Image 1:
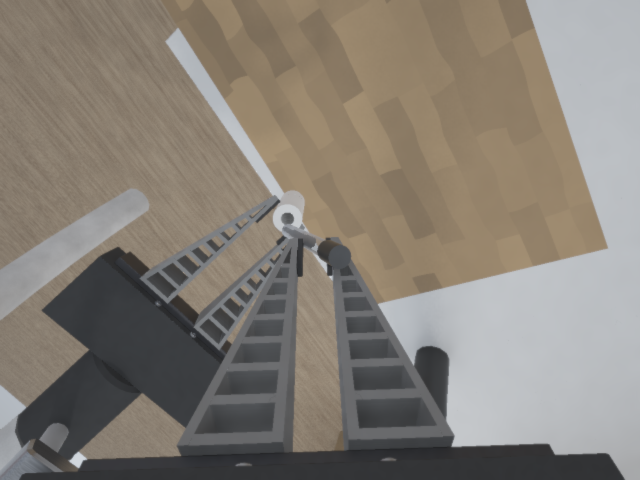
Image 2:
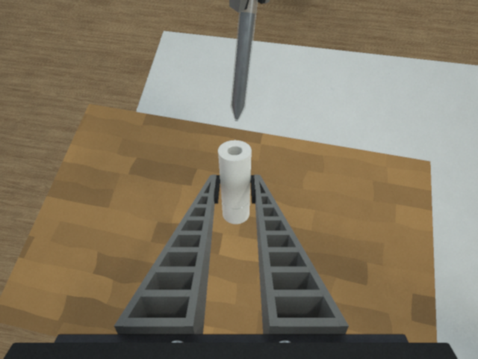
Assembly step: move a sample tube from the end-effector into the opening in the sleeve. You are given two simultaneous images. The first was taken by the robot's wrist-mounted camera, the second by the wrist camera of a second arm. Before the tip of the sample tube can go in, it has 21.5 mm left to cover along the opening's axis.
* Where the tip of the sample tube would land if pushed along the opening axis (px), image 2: x=236, y=151
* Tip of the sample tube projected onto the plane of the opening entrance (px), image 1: x=287, y=221
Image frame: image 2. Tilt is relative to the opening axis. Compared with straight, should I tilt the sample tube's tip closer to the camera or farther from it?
Farther from the camera.
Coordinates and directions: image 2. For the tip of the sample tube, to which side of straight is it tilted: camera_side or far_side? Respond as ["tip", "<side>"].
["tip", "camera_side"]
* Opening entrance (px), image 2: x=234, y=150
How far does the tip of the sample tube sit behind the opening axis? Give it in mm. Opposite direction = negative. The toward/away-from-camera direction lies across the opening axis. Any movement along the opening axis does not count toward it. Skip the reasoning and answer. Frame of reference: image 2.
-1.0
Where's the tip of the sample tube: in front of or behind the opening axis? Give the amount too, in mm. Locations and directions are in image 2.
In front, 1.0 mm
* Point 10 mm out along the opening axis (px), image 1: x=286, y=222
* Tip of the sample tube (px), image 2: x=236, y=120
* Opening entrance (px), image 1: x=287, y=218
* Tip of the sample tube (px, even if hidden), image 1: x=285, y=229
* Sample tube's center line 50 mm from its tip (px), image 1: x=308, y=240
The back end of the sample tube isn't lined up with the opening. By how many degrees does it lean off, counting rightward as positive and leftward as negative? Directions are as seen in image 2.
+7°
